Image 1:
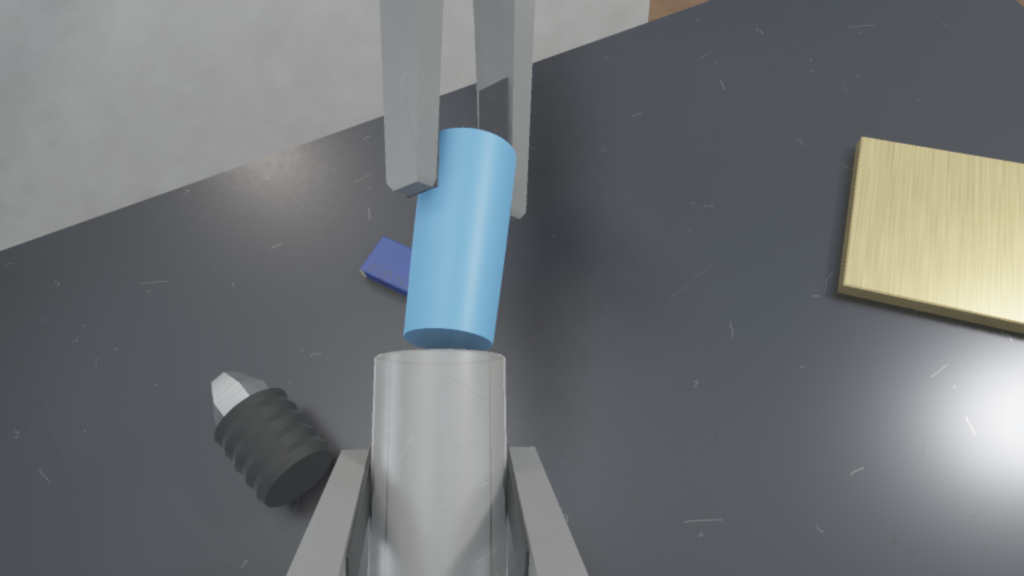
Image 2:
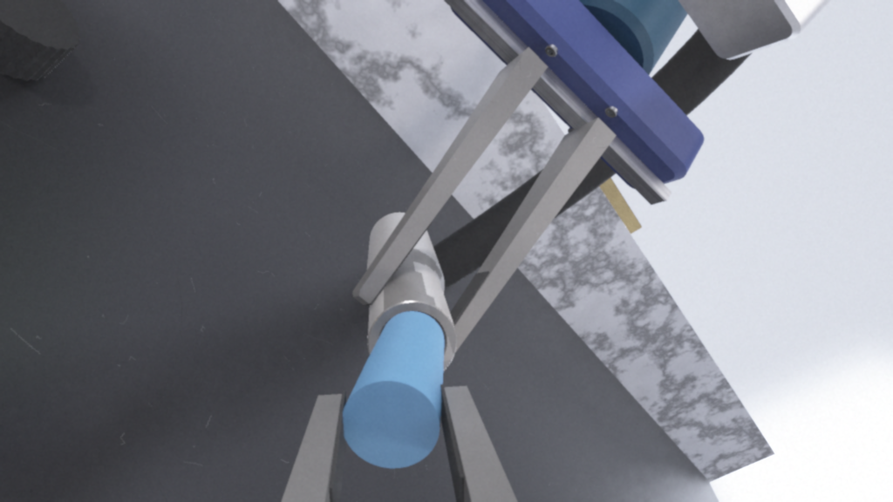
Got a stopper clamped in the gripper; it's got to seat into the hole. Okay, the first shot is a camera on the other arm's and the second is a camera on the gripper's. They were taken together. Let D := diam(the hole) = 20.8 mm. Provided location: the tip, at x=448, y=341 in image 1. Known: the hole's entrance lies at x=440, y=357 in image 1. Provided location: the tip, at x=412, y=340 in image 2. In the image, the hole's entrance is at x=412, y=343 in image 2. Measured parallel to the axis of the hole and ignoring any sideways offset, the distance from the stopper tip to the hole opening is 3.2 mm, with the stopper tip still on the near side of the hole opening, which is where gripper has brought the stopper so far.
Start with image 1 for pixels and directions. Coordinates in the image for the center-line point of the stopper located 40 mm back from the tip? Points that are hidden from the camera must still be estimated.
x=467, y=173

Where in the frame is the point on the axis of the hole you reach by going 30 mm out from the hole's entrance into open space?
x=441, y=220

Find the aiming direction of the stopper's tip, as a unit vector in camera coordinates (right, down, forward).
[-0.08, 0.93, -0.35]

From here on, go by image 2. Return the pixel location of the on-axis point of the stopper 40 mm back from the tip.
x=393, y=413

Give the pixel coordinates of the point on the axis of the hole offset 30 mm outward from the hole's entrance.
x=418, y=391

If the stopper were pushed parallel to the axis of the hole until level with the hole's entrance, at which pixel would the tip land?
x=412, y=336

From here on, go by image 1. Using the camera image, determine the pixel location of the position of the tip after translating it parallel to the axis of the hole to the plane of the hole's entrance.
x=448, y=356

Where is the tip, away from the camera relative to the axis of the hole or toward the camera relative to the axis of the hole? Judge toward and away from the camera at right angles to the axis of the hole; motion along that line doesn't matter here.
Toward

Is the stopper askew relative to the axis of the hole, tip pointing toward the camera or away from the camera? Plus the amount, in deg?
Toward, 7°

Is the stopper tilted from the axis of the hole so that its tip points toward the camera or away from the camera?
Toward

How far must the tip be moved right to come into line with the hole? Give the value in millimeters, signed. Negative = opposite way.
-1.6

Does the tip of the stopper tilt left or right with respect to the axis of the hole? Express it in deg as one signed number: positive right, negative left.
-6

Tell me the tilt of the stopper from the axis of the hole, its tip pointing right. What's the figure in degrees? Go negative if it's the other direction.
-6
